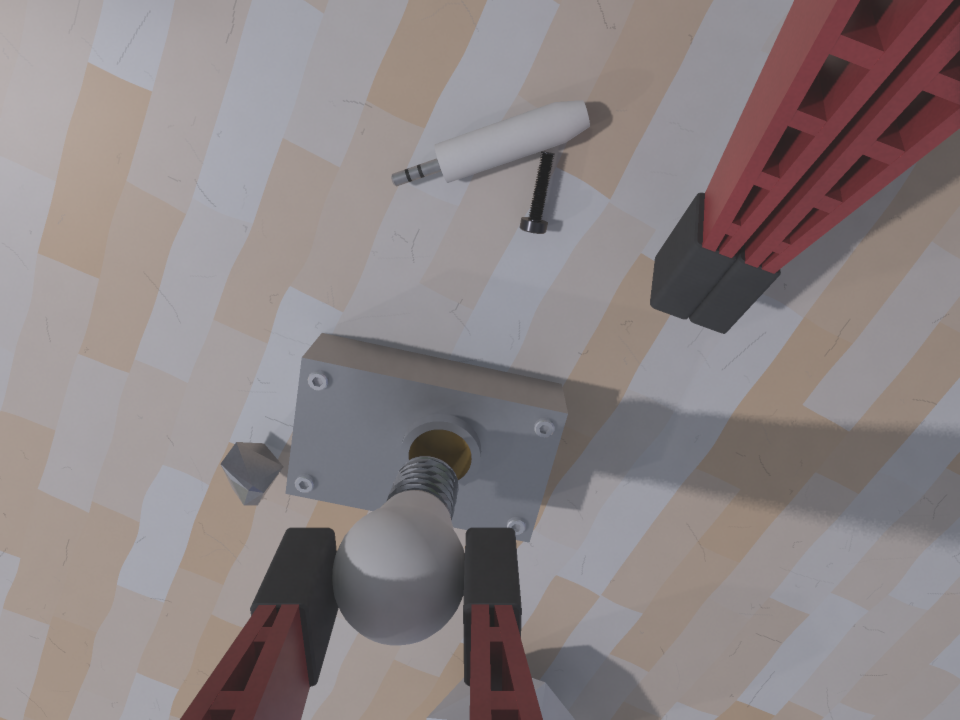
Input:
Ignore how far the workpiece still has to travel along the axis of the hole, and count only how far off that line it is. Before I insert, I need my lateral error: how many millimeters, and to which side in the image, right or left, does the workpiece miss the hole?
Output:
2.0 mm, left
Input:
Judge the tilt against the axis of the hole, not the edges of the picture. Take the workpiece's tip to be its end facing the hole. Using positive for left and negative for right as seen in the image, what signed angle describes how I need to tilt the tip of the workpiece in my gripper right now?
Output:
3°
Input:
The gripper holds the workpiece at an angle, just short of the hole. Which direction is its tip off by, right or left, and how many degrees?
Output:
Right, 3 degrees
